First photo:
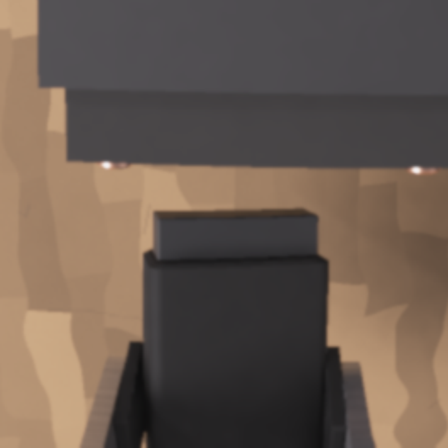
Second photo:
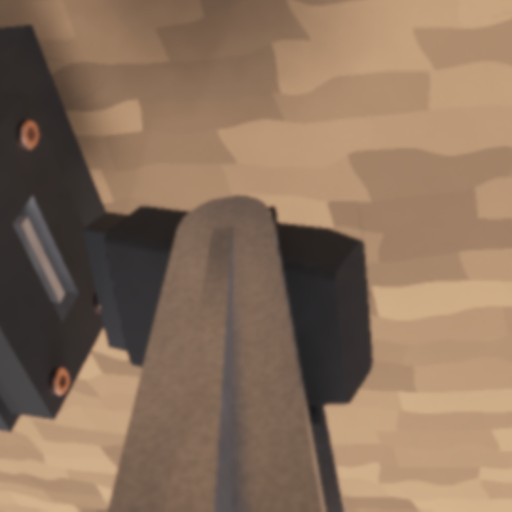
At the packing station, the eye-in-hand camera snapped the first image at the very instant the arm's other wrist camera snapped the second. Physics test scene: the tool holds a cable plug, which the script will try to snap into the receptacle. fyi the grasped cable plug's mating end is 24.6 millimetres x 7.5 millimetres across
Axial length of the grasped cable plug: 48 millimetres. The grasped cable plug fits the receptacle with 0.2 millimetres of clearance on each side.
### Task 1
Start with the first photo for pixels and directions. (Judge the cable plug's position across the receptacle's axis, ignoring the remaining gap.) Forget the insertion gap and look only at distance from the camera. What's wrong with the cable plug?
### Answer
Too close to the camera.
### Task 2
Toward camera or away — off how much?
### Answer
0.8 mm toward the camera.
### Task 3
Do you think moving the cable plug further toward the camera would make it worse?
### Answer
Yes
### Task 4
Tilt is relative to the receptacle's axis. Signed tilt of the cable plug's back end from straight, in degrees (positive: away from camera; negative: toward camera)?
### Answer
-9°
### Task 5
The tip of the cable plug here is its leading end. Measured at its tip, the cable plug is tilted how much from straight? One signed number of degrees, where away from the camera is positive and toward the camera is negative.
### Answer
+9°
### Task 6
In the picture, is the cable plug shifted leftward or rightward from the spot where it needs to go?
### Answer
It's shifted leftward.
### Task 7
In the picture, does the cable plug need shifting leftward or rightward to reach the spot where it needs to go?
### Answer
It needs shifting rightward.
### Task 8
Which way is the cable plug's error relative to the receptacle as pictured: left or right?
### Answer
Left
